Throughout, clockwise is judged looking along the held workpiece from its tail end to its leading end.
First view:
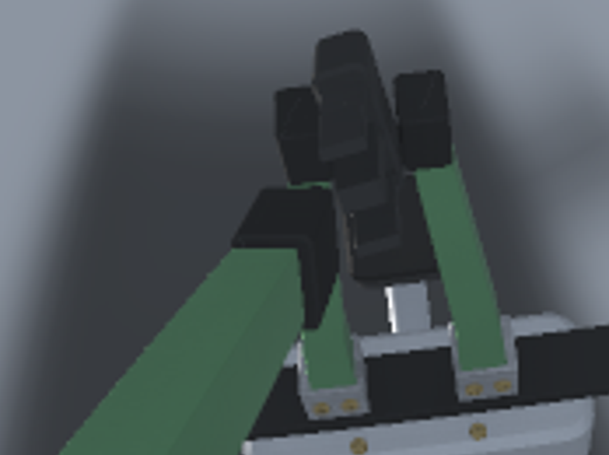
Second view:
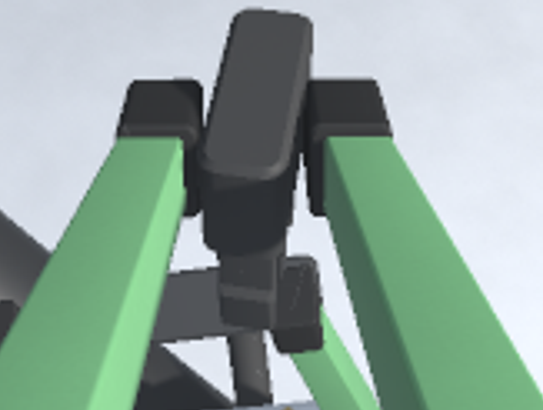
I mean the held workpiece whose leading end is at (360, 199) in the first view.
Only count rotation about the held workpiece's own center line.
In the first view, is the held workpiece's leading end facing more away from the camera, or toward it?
Toward

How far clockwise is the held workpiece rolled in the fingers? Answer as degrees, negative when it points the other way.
10

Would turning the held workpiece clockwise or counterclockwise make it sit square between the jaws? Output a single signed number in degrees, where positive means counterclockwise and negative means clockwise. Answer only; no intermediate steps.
10
